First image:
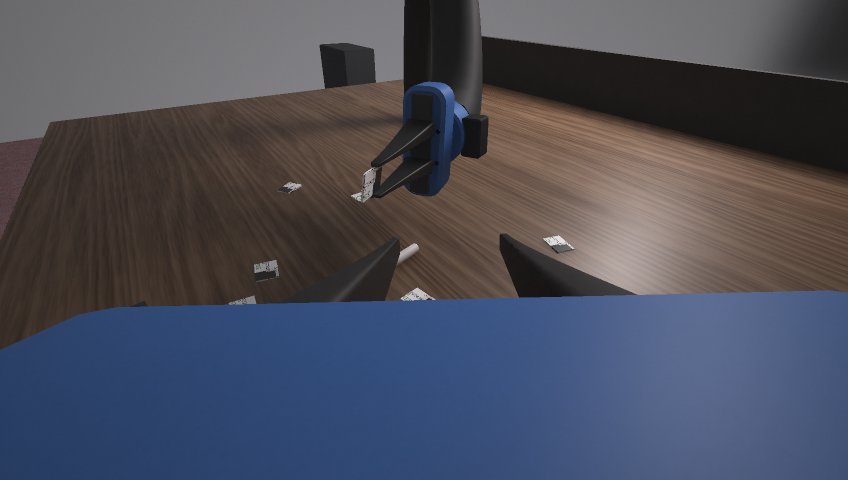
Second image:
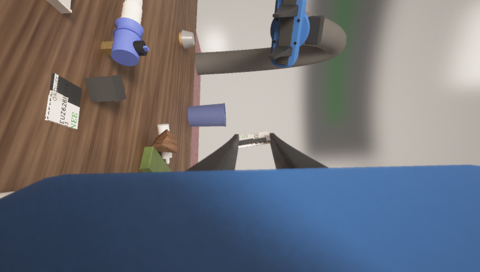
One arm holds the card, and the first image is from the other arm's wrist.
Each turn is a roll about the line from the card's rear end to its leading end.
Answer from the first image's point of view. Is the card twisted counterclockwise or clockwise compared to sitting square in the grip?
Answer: clockwise
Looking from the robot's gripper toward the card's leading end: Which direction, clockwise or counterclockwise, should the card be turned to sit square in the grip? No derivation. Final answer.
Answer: clockwise
